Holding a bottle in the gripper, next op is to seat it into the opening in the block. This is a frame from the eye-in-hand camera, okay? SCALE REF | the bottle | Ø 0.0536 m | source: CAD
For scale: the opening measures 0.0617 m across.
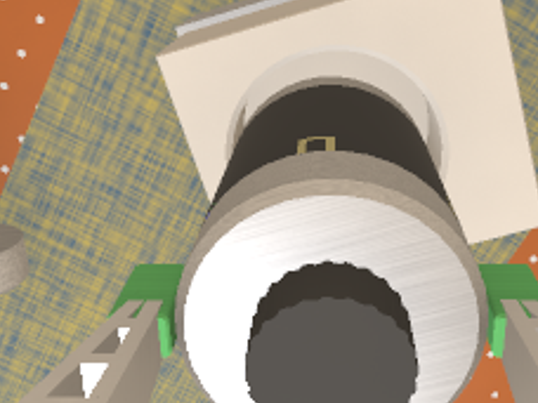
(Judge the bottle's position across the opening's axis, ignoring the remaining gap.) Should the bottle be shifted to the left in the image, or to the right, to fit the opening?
It should be shifted to the right.
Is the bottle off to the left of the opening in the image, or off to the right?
It's off to the left.
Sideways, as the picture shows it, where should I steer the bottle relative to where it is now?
Further right
